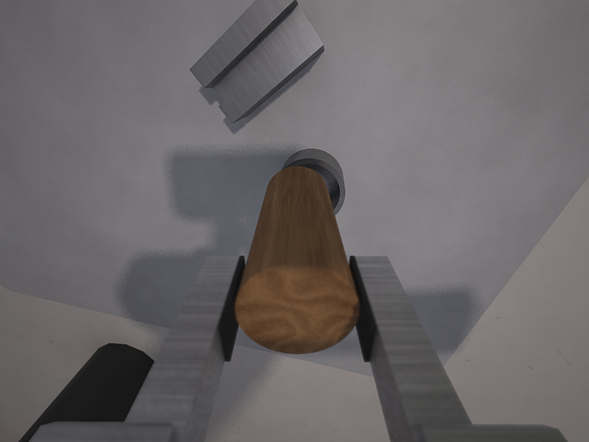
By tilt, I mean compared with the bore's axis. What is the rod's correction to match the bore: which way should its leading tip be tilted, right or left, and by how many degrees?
Right, 6 degrees
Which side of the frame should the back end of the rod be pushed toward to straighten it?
Left
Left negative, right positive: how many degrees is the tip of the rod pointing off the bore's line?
-6°
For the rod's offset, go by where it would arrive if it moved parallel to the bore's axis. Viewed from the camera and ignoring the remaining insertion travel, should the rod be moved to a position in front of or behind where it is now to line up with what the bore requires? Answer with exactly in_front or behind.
behind
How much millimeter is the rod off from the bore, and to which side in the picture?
5.9 mm to the left
